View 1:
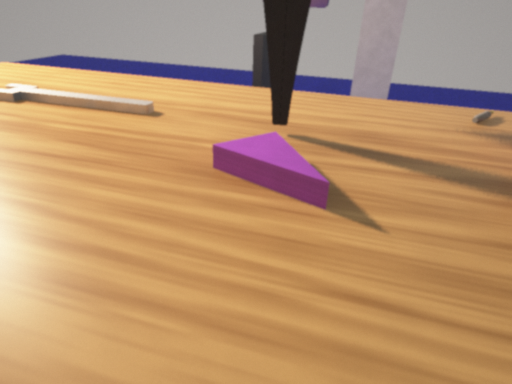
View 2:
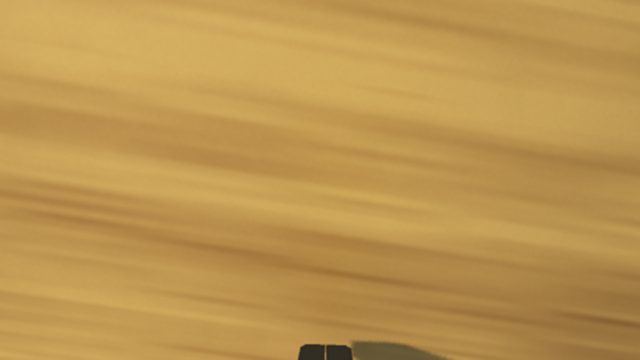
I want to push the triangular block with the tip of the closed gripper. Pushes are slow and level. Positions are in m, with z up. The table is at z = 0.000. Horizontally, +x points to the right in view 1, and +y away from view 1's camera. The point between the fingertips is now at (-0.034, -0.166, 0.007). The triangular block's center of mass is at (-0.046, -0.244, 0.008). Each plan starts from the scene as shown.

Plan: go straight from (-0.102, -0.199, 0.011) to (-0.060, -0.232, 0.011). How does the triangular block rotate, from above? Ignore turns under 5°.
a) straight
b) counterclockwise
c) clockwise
a

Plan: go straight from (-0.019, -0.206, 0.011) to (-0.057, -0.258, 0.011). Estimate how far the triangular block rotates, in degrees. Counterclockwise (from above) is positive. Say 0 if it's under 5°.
44

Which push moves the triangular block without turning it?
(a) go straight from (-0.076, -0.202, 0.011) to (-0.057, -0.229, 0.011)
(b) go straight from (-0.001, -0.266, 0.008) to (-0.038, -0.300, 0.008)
(a)

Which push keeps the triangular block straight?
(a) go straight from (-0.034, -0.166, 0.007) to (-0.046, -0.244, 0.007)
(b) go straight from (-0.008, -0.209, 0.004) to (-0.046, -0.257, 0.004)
(a)

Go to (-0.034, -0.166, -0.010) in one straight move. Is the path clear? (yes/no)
no
